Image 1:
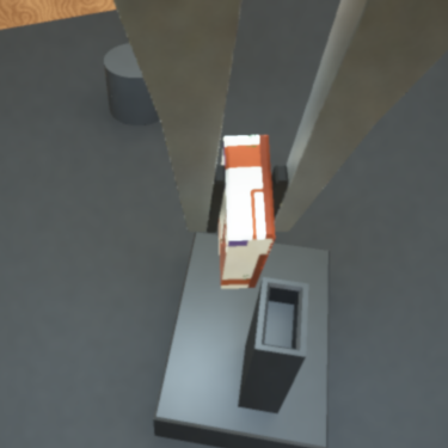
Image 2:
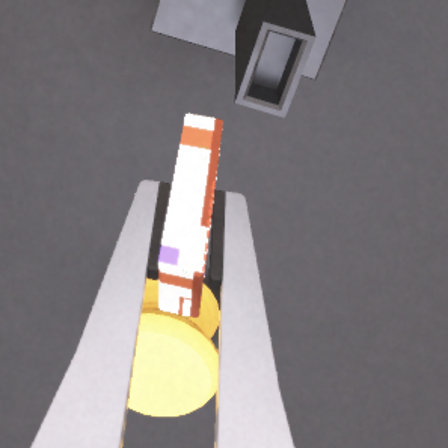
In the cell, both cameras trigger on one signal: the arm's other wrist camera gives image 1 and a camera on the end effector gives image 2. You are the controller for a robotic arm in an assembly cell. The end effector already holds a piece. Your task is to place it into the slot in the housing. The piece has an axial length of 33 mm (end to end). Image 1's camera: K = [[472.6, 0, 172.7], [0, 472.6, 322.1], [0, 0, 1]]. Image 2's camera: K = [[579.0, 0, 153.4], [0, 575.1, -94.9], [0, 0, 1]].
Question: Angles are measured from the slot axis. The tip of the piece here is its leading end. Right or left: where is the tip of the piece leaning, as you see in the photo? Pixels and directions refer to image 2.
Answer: right
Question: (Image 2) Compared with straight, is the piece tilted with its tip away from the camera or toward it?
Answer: It's tilted with its tip toward the camera.
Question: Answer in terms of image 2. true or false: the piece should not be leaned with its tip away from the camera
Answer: false
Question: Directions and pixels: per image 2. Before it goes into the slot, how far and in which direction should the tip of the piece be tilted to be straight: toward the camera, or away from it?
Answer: 20° away from the camera
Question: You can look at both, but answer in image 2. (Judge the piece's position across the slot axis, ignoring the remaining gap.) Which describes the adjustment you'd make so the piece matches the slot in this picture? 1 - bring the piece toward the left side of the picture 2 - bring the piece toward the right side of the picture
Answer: 2
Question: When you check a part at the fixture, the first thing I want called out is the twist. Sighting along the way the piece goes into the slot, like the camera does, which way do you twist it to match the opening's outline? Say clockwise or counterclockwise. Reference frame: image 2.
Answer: clockwise
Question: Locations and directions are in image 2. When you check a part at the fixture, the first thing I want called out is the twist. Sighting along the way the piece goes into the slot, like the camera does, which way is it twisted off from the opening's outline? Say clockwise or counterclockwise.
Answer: counterclockwise
